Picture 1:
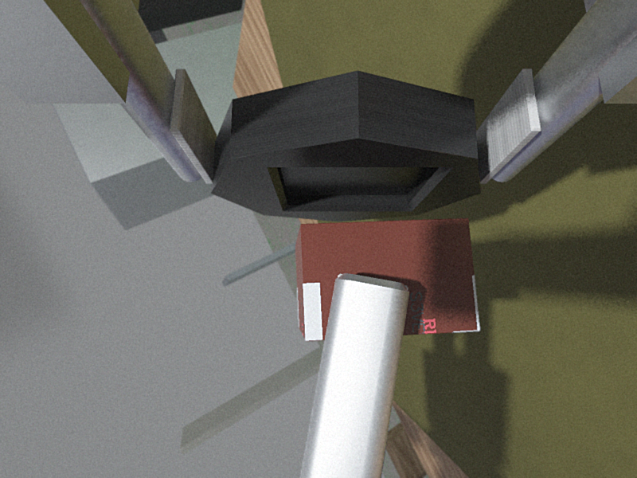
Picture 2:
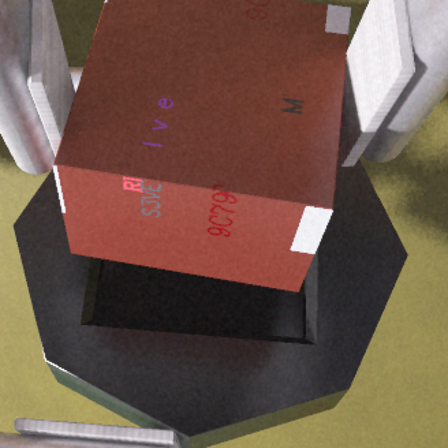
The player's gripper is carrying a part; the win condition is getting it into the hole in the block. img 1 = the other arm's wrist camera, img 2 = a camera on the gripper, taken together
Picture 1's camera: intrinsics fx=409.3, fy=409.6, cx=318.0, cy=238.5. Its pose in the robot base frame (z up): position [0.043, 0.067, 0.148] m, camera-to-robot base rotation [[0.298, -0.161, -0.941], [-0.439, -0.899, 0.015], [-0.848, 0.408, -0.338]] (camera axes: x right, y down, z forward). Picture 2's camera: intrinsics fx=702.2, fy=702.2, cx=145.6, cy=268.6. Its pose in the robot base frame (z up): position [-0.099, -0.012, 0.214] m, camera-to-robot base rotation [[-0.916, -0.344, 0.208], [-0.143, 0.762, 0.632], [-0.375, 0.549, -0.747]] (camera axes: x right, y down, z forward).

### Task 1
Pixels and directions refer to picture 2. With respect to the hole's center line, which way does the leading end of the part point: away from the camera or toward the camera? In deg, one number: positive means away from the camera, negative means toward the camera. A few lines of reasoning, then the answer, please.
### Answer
Leading end at (201, 179)
20 mm back along its center line: (207, 115)
If it were straight, that would be at (203, 120)
The difference has a component of 4.4 px away from the camera
At about 4.49 px/mm, that's 4.4 / 4.49 = 1.0 mm
Its tail end leans asin(1.0 / 20) = 3° that way, so its leading end points toward the camera
Final answer: -3
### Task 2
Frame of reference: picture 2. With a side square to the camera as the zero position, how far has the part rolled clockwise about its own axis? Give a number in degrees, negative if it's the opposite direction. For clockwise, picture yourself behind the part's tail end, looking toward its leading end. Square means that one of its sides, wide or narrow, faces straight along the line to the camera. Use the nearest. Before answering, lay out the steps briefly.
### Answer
Across its leading end, its midline runs from (96, 163) to (308, 196)
Square to the camera, that would run from (95, 169) to (308, 190)
So it's rolled about 4° clockwise
Final answer: +4
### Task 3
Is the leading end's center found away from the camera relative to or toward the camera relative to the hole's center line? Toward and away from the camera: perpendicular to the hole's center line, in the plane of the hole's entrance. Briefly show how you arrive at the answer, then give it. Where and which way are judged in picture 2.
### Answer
Picture 2: leading end at (201, 179), hole at (205, 230)
Picture 1: leading end at (368, 233), hole at (352, 193)
Let g be the gap along the axis, d the offset away from picture 2's camera, and s the offset to the right in picture 2
s ≈ -1.5 mm
In picture 2 it looks 10.5 mm out along the axis: 0.47 g + 0.88 d + 0.01 s = 10.5
In picture 1 it looks 12.6 mm out along the axis: 0.96 g + 0.02 d + 0.28 s = 12.6
Solving: g = 13.5 mm, d = 4.8 mm
Final answer: Away
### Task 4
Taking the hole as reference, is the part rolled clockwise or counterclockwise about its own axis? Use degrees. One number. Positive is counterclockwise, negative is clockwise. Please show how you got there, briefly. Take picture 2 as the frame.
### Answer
Across its leading end, its midline runs from (96, 163) to (308, 196)
Matched to the hole, that would run from (95, 170) to (308, 189)
So it's rolled about 5° clockwise
Final answer: -5
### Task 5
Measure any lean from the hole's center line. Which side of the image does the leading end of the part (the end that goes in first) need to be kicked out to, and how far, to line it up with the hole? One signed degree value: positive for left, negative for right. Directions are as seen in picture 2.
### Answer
-2°
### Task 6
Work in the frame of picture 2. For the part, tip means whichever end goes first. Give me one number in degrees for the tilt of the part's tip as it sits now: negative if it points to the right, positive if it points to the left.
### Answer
+2°
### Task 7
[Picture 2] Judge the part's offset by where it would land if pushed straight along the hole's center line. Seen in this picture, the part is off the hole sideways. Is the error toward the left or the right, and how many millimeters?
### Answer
Toward the left, 1.5 mm
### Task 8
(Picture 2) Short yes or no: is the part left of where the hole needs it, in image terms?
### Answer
Yes
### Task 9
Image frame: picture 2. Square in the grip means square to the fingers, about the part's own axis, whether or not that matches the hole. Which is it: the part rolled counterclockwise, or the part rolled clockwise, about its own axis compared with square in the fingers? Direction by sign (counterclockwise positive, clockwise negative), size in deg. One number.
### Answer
-12
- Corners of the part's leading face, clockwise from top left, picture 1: (300, 223), (468, 217), (415, 240), (295, 245)
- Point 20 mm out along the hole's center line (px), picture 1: (353, 255)
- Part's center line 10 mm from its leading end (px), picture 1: (370, 265)
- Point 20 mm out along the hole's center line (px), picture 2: (208, 182)
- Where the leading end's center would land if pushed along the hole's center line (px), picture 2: (199, 212)
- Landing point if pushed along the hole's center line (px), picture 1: (367, 192)
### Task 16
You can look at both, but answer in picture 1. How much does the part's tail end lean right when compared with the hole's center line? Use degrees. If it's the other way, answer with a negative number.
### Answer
+3
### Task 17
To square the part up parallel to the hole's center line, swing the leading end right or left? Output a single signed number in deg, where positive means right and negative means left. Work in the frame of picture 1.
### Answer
+3
